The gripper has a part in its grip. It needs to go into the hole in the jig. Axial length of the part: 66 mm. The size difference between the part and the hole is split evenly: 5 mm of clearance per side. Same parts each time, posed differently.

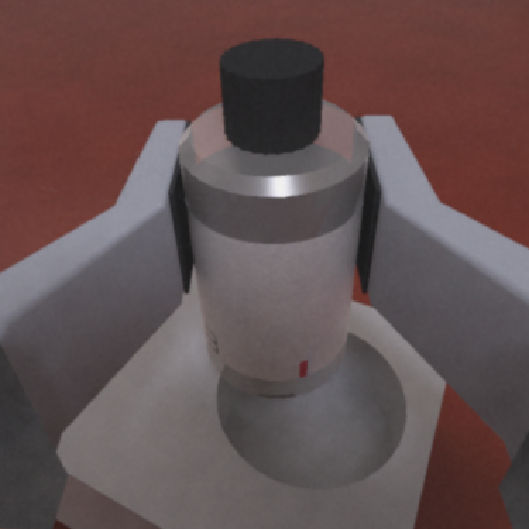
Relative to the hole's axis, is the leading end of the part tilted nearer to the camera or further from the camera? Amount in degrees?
2.4° further

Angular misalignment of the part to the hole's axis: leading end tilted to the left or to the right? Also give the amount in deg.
0.1° left

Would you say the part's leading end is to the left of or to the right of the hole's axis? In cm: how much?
0.76 cm left
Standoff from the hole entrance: 0.74 cm

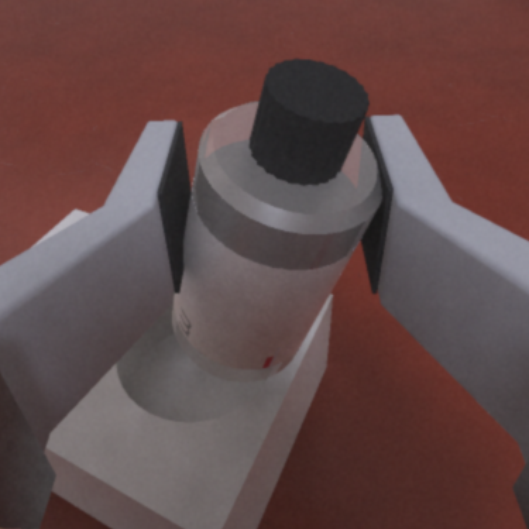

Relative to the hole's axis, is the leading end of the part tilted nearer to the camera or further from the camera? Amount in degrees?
9.9° further

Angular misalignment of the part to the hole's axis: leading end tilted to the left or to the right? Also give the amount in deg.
11.9° left

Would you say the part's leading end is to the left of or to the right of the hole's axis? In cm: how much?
1.05 cm right
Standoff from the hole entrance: 1.26 cm

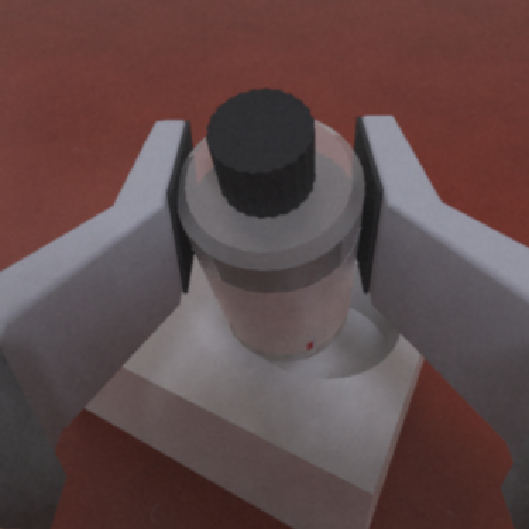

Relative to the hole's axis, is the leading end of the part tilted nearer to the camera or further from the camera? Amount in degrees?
21.2° further

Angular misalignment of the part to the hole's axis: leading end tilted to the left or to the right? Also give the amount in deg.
2.3° right

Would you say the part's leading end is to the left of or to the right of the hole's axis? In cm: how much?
0.83 cm left
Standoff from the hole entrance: 0.50 cm

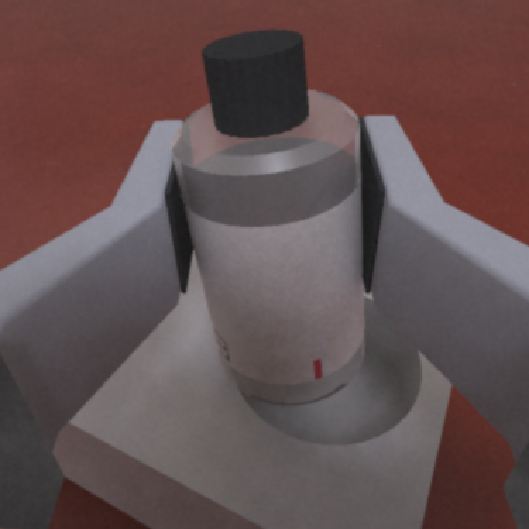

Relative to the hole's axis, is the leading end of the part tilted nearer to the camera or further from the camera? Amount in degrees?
4.6° nearer

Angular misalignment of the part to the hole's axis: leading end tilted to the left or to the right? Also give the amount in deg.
6.1° right

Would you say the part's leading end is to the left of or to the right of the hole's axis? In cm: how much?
0.70 cm left
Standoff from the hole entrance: 0.22 cm
